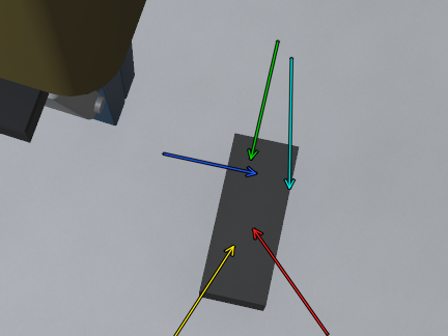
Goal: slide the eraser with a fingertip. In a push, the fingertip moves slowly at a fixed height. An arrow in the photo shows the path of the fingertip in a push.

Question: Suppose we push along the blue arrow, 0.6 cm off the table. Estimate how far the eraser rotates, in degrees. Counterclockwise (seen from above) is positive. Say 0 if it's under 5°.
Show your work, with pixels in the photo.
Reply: The push goes from (163, 153) to (255, 173).
In the photo, it goes mostly right.
The center of mass is at (248, 221).
The push's line passes above the center of mass.
Pushing right, above the center of mass, turns it clockwise.
Answer: -29
